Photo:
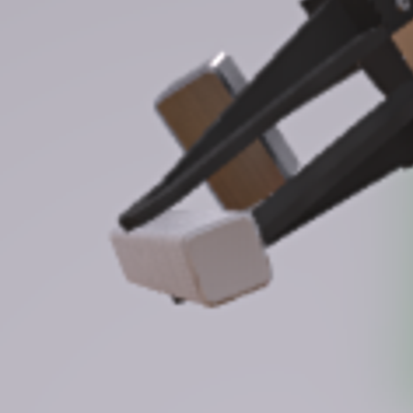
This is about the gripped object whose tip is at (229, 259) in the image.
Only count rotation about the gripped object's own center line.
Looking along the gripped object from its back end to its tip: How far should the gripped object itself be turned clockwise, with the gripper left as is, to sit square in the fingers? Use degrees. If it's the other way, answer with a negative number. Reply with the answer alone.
14.1
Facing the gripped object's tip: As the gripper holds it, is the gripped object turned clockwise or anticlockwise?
clockwise
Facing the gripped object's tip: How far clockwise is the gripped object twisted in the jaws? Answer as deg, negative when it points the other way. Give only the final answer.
14.1
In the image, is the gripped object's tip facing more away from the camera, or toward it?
toward
